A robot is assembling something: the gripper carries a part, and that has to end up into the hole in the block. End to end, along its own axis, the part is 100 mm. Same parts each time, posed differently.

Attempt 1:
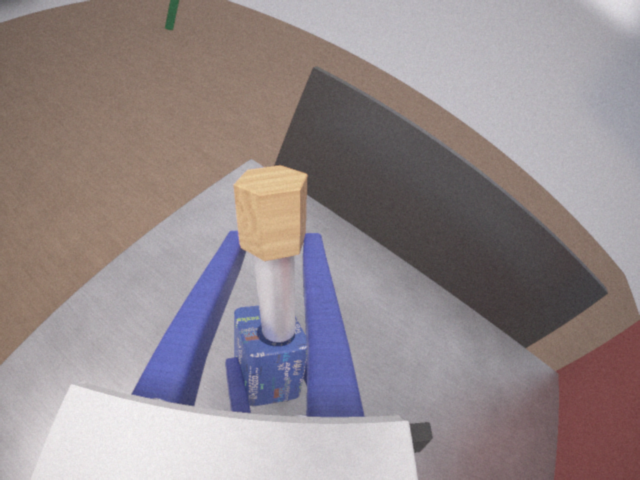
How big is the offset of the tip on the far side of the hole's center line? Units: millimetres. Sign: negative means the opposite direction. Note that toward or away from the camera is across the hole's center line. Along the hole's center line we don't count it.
-2

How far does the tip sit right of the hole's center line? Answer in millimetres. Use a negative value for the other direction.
2

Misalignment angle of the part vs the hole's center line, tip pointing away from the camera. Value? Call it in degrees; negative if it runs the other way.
9.2

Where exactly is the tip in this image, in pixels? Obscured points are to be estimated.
[278, 331]

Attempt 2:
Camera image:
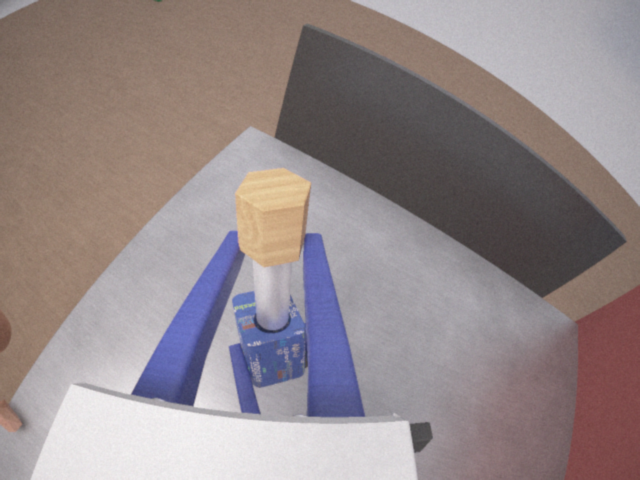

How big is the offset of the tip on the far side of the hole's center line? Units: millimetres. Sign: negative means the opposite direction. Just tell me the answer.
-1

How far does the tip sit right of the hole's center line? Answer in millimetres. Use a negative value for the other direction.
0

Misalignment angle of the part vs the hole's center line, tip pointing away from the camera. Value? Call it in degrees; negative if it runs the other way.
10.4

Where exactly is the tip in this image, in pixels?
[272, 318]

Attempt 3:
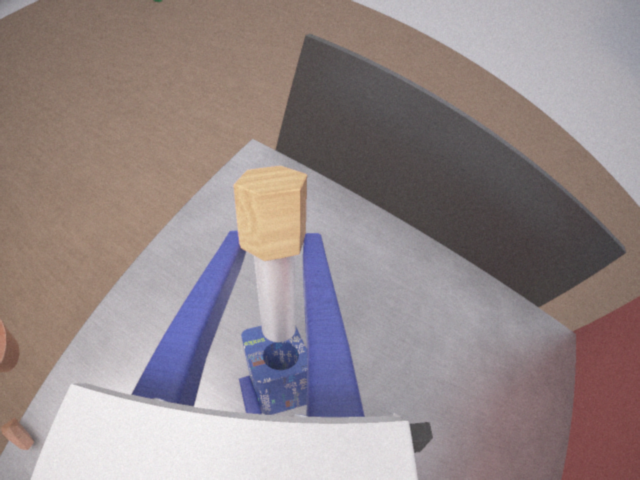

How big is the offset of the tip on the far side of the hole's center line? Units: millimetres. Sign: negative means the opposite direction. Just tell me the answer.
0

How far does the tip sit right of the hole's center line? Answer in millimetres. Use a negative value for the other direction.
0

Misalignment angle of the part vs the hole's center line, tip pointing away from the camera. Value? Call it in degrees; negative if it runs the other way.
0.0

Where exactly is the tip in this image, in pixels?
[278, 331]

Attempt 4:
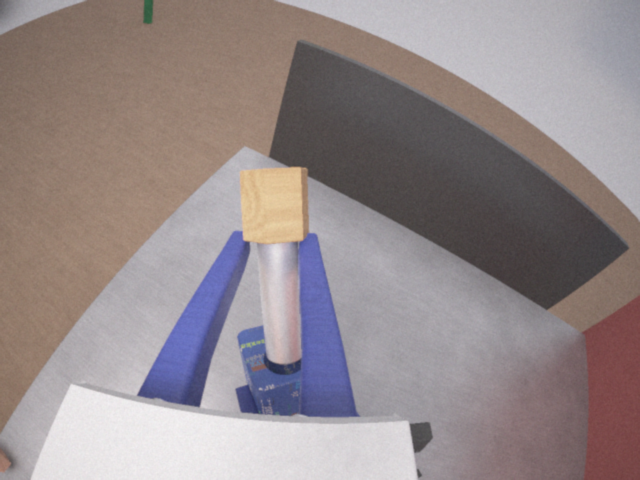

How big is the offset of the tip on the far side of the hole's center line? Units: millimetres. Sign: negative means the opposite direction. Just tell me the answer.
-3

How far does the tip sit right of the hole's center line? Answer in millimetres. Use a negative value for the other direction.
0

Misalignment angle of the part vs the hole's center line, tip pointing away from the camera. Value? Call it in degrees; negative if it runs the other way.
-18.5

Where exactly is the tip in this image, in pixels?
[285, 356]

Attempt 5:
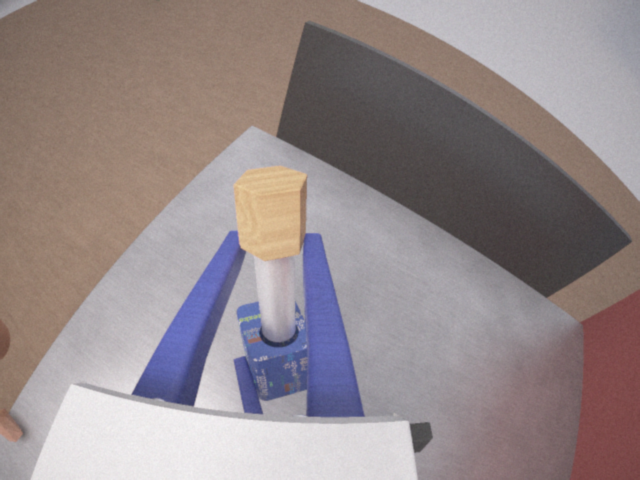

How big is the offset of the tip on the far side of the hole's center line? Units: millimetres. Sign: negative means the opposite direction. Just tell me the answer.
1

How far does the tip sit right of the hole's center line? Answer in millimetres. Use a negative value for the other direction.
0

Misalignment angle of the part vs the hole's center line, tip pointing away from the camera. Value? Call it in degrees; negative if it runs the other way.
0.0

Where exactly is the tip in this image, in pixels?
[278, 331]

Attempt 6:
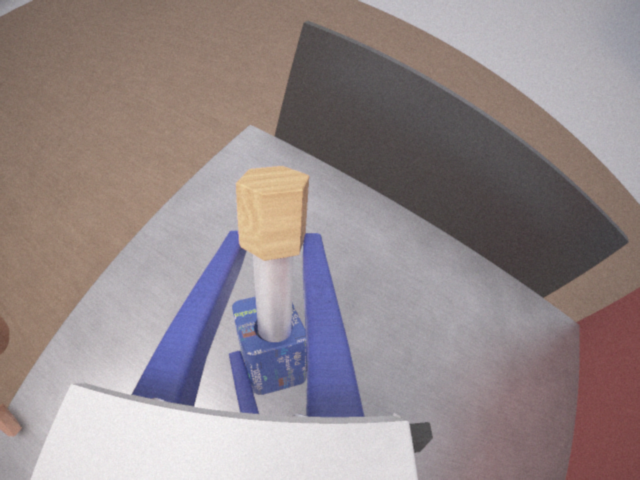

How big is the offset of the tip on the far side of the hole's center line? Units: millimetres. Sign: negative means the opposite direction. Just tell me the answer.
-5

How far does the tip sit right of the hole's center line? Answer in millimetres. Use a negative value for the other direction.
1

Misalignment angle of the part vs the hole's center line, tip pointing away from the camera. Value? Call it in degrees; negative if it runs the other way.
-0.3

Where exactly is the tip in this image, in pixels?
[274, 331]
